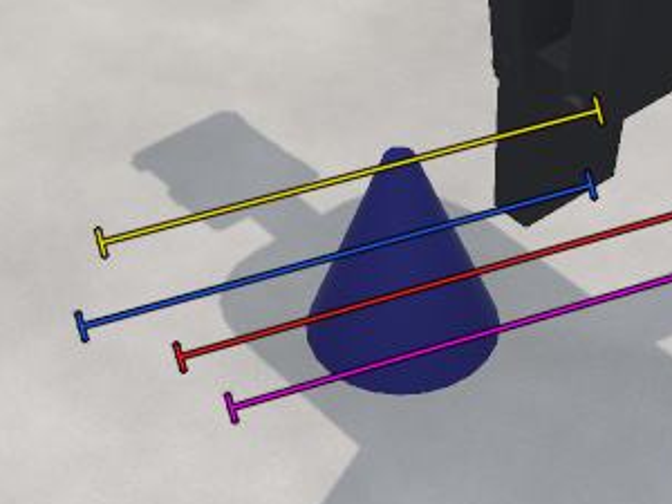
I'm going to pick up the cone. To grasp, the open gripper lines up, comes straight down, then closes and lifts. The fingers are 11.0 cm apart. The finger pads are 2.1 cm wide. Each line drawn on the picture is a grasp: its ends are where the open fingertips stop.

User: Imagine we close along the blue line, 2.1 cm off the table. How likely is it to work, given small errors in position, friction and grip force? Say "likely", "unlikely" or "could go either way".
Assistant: likely
